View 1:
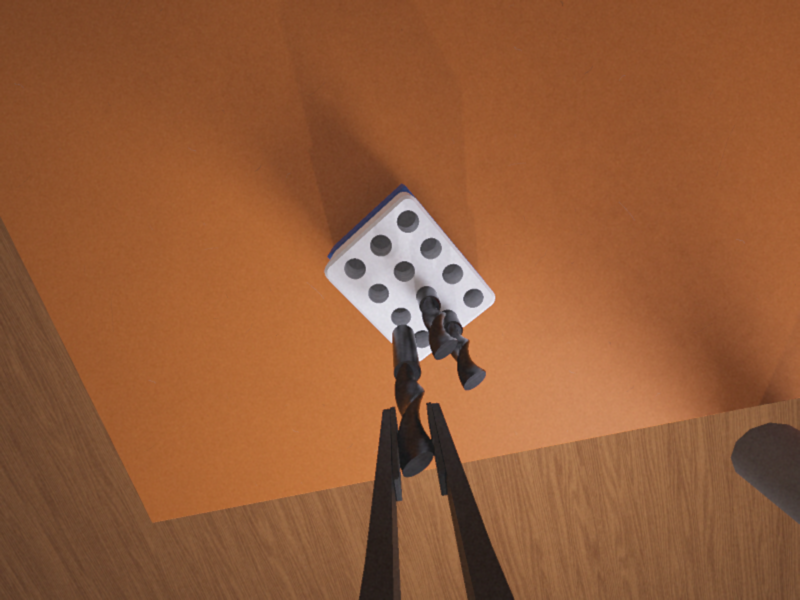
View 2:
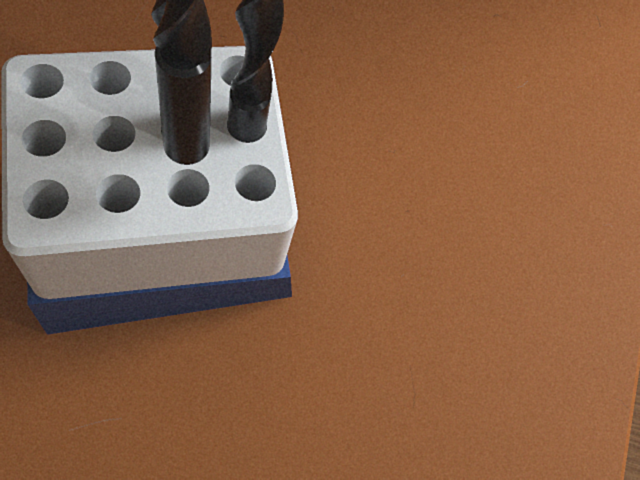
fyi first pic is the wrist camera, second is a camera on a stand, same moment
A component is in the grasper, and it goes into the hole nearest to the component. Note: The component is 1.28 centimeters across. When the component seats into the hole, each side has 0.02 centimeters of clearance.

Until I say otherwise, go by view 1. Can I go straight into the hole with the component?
Yes. It's lined up and straight, so slide it straight in.
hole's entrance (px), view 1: (401, 317)
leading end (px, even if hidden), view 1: (403, 333)
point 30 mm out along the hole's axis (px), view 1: (403, 337)
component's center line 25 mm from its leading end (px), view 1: (405, 354)
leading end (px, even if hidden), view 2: (186, 146)
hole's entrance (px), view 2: (188, 187)
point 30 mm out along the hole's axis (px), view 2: (186, 138)
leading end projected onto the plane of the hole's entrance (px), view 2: (188, 187)
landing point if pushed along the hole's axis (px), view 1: (400, 316)
